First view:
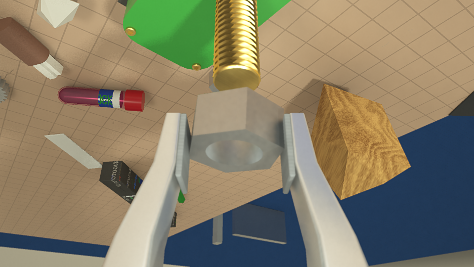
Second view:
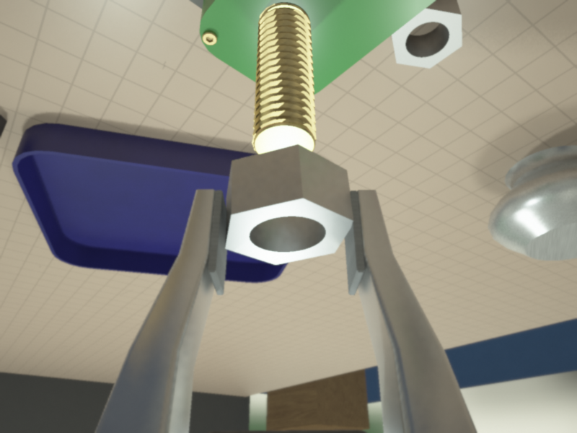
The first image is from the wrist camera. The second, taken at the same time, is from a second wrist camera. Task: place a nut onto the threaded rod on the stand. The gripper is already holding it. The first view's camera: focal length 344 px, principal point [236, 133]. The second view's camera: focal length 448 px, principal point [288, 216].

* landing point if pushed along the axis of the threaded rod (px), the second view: [284, 143]
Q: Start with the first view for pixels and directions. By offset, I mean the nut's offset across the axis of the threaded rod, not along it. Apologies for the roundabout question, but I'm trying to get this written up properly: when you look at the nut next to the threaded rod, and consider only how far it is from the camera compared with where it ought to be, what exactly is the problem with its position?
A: It's too far from the camera
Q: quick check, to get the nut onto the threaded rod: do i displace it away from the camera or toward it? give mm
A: toward the camera, 1 mm
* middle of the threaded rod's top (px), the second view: [284, 145]
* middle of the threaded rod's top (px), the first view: [236, 82]
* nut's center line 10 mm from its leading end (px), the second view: [286, 221]
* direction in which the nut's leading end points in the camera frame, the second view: [-0.06, -0.86, 0.51]
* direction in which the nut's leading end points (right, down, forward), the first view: [0.05, -0.87, 0.49]
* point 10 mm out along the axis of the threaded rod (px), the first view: [236, 107]
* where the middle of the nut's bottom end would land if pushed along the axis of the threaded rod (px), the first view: [236, 83]
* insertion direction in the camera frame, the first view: [0.00, -0.87, 0.50]
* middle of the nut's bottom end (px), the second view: [284, 183]
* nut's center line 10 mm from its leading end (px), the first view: [234, 142]
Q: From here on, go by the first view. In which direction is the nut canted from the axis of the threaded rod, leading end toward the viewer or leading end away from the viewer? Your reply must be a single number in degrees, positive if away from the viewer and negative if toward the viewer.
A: -1
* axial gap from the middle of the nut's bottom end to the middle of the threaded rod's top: 12 mm
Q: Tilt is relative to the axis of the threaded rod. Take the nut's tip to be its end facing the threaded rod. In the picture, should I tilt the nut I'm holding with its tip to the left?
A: Yes
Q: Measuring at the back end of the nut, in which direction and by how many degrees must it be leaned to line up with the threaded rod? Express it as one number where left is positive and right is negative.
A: -3°
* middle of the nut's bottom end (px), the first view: [236, 114]
